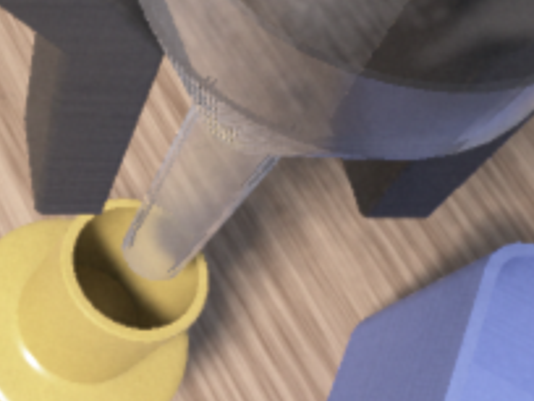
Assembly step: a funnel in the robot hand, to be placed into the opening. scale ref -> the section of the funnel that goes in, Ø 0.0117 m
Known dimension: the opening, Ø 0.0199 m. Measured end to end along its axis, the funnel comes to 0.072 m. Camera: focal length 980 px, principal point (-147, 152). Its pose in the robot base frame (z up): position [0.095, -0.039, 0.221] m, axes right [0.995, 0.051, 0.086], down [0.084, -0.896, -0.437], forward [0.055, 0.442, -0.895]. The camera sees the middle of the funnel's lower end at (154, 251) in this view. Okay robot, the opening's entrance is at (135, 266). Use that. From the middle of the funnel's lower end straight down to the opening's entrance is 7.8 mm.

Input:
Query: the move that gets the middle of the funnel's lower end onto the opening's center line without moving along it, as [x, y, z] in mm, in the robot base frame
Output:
[0.0, 0.3, 0.0]
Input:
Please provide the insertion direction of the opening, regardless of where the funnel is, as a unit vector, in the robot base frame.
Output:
[0.00, 0.00, -1.00]
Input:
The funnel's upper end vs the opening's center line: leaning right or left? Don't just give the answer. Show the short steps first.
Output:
Leading end at (154, 251)
50 mm back along its center line: (288, 53)
If it were straight, that would be at (334, 78)
The difference has a component of 38.6 px left
At about 9.52 px/mm, that's 38.6 / 9.52 = 4.1 mm
Its upper end leans asin(4.1 / 50) = 5° that way, so its leading end points right
=> left
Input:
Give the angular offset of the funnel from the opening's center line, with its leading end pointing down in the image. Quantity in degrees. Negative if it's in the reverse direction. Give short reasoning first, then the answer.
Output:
Leading end at (154, 251)
50 mm back along its center line: (288, 53)
If it were straight, that would be at (334, 78)
The difference has a component of 25.0 px up in the image
At about 8.77 px/mm, that's 25.0 / 8.77 = 2.9 mm
Its upper end leans asin(2.9 / 50) = 3° that way, so its leading end points down in the image
=> 3
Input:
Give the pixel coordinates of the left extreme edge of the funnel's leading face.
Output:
(122, 251)
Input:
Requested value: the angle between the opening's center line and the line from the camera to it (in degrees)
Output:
28°
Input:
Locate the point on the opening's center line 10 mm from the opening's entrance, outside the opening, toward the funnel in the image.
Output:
(159, 243)
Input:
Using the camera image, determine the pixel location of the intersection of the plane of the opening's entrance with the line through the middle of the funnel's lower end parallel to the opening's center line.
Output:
(135, 268)
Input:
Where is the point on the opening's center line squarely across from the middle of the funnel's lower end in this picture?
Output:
(154, 248)
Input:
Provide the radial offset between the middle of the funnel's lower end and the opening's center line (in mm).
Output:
0.3 mm
